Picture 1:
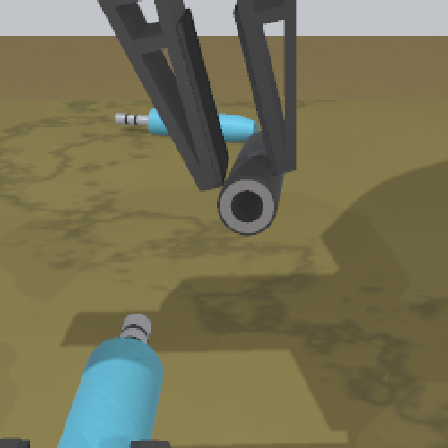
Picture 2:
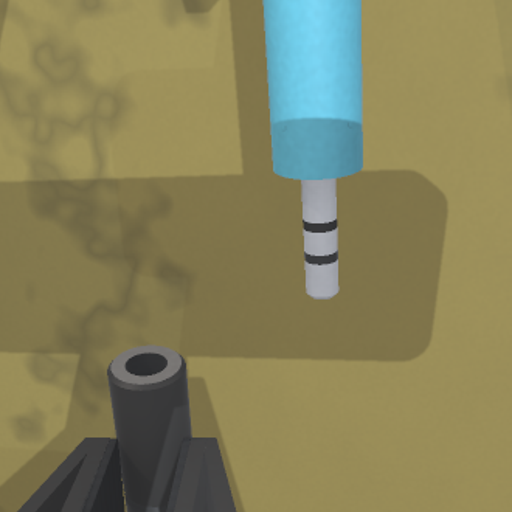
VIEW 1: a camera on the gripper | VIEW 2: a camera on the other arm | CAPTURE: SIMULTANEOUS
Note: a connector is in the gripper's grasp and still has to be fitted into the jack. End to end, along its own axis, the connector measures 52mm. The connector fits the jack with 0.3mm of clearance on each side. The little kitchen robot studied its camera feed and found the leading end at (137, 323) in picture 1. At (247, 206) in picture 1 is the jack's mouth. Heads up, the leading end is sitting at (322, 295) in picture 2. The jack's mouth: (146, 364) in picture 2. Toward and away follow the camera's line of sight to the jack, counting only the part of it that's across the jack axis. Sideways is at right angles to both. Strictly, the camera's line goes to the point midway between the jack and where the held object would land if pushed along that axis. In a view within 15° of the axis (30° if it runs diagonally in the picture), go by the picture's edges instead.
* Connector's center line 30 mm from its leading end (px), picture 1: (106, 442)
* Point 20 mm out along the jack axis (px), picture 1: (233, 247)
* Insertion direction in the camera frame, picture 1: [0.07, -0.34, 0.94]
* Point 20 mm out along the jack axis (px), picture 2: (124, 166)
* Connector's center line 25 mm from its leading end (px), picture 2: (313, 52)
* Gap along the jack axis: 1 mm
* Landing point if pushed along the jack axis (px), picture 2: (322, 304)
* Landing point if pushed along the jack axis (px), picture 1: (139, 321)
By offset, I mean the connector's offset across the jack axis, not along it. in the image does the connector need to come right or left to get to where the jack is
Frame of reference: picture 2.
left
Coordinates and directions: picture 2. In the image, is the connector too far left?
No
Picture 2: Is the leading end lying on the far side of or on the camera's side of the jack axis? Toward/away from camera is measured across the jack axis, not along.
Far side
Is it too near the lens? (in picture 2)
No
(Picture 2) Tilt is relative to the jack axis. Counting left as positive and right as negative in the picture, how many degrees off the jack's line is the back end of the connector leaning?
2°
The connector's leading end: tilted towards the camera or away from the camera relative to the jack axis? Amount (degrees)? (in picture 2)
Towards, 6°
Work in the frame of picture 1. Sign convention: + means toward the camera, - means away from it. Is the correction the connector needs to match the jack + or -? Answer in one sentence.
The correction is +.
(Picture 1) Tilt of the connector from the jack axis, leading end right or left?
Left
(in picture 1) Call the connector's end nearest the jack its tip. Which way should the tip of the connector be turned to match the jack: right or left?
Right
